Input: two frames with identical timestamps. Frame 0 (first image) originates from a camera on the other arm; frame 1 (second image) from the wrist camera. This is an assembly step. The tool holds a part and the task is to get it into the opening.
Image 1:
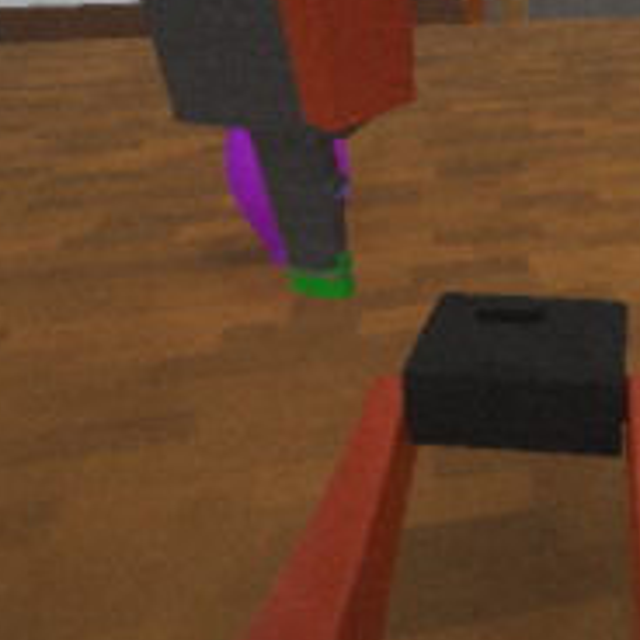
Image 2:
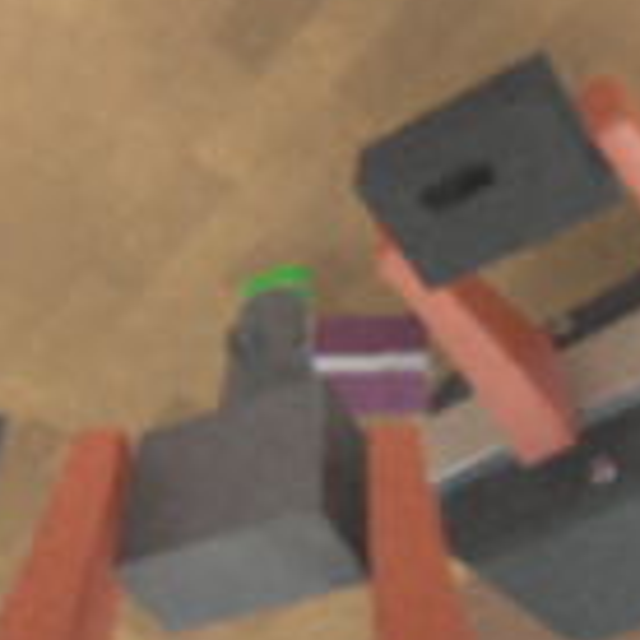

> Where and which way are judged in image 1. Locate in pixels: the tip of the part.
(324, 289)

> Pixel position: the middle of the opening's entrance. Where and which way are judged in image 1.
(510, 313)

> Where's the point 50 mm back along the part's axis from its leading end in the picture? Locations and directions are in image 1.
(264, 10)

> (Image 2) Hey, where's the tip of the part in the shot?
(275, 280)

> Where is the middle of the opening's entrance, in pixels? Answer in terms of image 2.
(457, 188)

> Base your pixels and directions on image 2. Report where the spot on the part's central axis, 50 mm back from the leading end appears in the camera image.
(242, 540)

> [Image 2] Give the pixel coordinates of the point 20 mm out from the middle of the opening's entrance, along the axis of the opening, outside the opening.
(460, 258)

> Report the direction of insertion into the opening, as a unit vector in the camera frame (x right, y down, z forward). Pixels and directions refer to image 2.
[0.09, -0.47, 0.88]

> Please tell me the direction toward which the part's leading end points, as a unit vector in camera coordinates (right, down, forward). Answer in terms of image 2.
[0.03, -0.55, 0.83]

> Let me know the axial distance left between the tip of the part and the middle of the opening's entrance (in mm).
2.1 mm

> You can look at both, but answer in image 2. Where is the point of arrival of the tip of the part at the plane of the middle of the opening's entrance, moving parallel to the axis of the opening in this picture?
(277, 273)

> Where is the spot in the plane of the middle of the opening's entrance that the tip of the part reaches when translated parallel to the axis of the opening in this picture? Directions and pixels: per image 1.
(326, 299)

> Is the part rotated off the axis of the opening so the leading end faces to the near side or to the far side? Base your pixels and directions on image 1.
Far side

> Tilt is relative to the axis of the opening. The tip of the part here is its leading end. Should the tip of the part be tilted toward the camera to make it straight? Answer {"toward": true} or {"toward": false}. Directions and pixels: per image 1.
{"toward": true}

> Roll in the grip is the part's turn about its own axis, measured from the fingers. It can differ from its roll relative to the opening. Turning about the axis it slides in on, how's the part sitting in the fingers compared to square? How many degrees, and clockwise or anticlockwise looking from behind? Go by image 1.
25 degrees anticlockwise

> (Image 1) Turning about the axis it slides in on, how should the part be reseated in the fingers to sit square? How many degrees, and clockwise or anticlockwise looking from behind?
25 degrees clockwise

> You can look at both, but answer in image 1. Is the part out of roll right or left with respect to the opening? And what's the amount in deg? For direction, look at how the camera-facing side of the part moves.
Left, 8 degrees

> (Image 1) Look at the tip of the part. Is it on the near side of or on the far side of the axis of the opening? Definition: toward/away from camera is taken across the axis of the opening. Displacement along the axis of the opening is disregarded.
Far side

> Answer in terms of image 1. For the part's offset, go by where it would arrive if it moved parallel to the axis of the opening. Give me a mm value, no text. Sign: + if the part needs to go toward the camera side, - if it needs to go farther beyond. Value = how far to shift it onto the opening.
12.4
